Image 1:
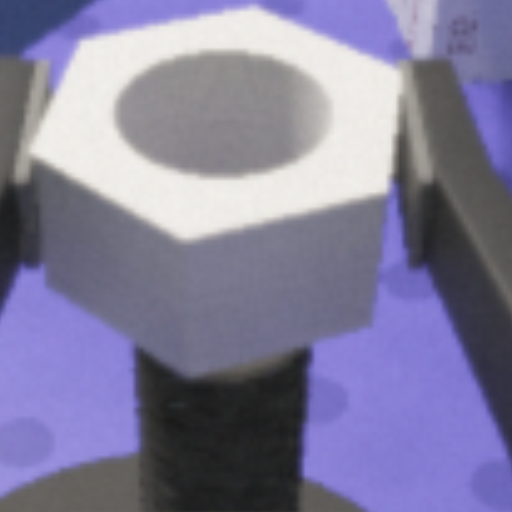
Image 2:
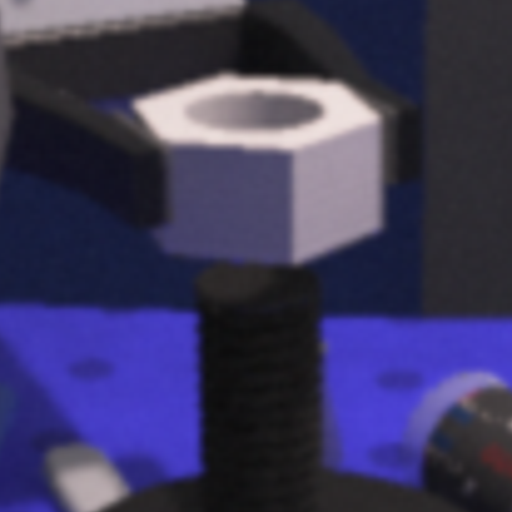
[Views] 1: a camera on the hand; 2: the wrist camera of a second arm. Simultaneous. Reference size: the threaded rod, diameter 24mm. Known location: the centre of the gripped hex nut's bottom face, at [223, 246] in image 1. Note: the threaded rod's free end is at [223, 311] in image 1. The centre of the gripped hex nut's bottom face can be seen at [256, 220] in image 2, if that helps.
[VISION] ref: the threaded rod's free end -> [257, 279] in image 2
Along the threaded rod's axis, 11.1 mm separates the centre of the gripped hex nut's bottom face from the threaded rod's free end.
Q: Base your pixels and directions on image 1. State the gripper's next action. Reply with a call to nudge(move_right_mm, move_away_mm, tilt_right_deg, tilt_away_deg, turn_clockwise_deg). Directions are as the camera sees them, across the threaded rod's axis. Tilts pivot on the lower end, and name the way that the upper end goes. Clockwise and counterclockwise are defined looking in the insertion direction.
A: nudge(0.1, 0.2, 0, 0, 0)
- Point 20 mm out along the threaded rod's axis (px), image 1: [224, 188]
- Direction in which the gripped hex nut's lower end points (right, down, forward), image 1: [0.00, 0.81, 0.59]
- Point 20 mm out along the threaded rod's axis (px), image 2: [255, 173]
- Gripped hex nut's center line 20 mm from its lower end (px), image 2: [255, 112]
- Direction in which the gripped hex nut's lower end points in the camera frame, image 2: [0.00, 0.96, 0.28]
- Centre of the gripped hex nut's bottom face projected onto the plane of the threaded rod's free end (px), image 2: [257, 278]
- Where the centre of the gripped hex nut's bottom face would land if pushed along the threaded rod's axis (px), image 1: [222, 312]
